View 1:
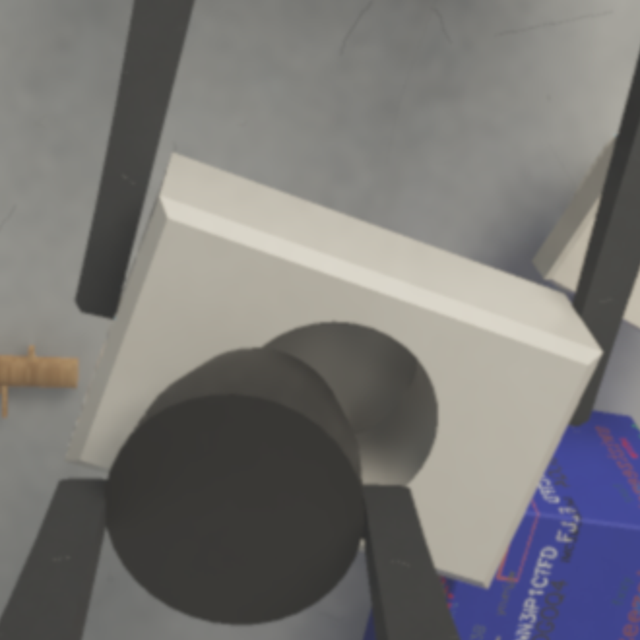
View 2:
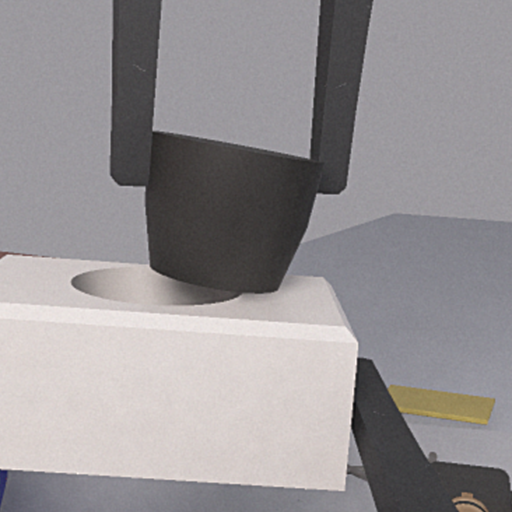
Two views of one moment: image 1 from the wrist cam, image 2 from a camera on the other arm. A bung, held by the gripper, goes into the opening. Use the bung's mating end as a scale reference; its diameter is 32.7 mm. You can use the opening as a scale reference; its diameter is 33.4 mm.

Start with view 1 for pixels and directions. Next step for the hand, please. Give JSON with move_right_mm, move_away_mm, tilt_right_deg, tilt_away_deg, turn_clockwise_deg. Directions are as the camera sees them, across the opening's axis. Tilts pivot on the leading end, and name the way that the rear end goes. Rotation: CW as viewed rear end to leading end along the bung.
{"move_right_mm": 11.4, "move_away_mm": 0.8, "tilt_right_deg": 6, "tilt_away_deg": 1, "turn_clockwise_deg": 0}
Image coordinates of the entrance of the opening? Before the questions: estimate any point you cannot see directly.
[332, 421]
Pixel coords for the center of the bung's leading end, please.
[257, 426]
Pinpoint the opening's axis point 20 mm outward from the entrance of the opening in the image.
[339, 485]
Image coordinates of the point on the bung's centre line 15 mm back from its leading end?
[245, 473]
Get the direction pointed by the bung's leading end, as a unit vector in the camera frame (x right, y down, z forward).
[0.02, -0.32, 0.95]
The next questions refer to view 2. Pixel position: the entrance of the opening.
[157, 284]
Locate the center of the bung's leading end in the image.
[214, 276]
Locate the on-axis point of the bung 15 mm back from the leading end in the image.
[228, 202]
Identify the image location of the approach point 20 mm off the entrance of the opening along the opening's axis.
[164, 182]
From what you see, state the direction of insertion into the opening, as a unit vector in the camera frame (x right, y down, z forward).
[-0.08, 0.99, 0.12]
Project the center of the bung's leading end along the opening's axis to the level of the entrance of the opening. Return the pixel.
[213, 284]
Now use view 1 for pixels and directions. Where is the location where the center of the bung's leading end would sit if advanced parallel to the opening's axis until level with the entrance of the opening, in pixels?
[257, 421]
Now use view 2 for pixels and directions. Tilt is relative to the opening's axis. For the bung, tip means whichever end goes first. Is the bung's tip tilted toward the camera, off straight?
Yes.
